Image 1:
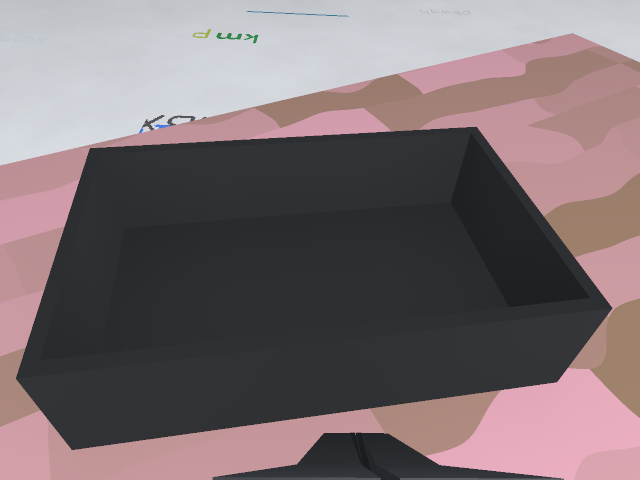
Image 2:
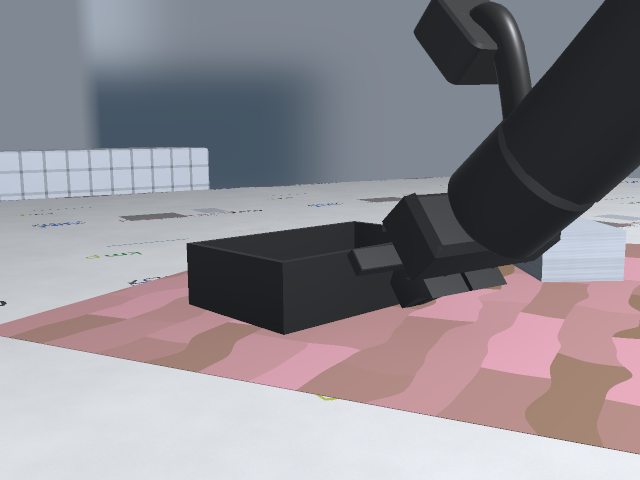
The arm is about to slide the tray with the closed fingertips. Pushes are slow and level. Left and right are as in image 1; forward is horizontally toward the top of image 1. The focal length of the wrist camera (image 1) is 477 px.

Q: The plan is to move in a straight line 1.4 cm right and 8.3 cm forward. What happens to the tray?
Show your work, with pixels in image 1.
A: The push goes from (354, 463) to (379, 235).
In image 1, it goes mostly up.
The center of mass is at (310, 270).
The push's line passes right of the center of mass.
Pushing up, right of the center of mass, turns it counterclockwise.
Answer: It slides, and turns counterclockwise by about 30° (seen from above).
